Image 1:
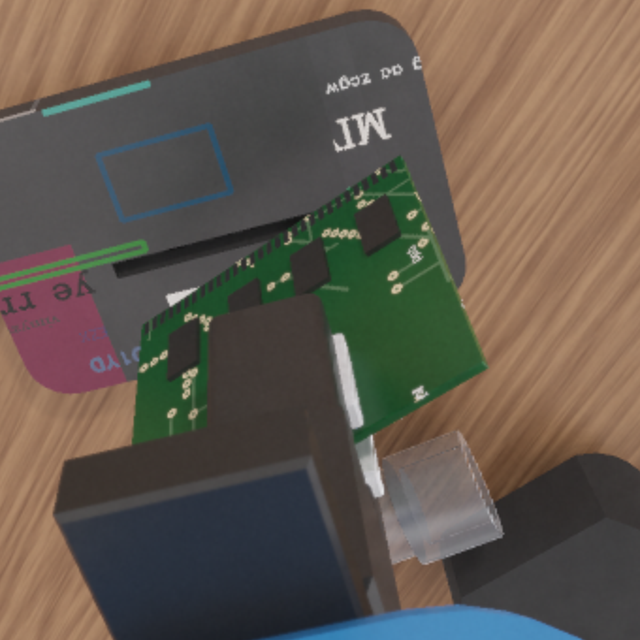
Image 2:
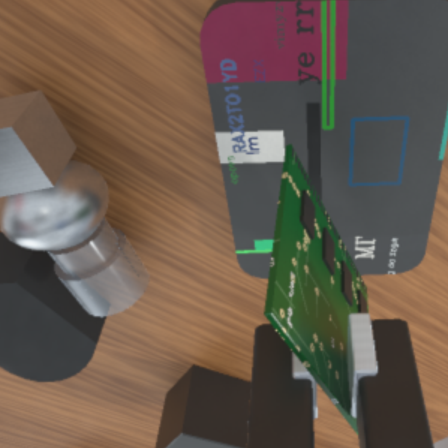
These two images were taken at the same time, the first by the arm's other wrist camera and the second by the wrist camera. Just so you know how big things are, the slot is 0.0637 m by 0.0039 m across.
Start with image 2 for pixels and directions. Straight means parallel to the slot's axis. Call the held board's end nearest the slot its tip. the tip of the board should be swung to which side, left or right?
left

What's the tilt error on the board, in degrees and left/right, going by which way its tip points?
3.6° right

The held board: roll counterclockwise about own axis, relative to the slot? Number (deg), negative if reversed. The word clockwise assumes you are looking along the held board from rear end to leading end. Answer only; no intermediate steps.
21.8

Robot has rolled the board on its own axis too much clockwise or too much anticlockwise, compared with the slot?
anticlockwise

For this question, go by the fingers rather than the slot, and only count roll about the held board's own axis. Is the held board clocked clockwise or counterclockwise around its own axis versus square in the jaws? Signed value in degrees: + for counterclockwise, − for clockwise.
21.8

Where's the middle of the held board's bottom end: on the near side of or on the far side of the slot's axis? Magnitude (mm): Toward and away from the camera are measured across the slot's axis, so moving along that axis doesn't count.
2.2 mm to the far side

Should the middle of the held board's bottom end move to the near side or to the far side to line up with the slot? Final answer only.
Near side

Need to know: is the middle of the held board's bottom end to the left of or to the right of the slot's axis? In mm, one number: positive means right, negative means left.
4.3

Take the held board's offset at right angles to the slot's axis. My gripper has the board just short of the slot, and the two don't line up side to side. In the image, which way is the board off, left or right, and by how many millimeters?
Right, 4.3 mm

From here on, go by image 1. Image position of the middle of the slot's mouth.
(261, 233)

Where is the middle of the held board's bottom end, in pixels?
(267, 245)

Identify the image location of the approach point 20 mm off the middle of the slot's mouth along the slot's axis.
(265, 289)

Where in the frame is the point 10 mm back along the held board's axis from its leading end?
(271, 277)

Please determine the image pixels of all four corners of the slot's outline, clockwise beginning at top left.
(111, 263), (411, 186), (415, 202), (117, 279)

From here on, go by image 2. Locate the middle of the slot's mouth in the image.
(315, 194)

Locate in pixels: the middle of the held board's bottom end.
(331, 225)

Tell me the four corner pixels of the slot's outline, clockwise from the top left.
(306, 103), (320, 102), (321, 263), (310, 263)

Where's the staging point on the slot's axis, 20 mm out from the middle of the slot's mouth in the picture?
(317, 238)

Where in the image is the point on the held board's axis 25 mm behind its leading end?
(331, 290)

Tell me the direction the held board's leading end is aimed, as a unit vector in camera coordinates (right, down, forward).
[0.02, -0.66, 0.75]

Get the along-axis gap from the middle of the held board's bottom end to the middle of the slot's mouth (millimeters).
12.6

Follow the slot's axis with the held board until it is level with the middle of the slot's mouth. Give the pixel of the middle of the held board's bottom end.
(329, 198)

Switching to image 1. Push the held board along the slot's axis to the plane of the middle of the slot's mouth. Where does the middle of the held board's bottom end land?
(264, 213)

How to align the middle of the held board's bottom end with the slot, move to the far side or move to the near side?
Far side

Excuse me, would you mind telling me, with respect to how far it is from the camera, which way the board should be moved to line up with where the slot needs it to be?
Farther from the camera
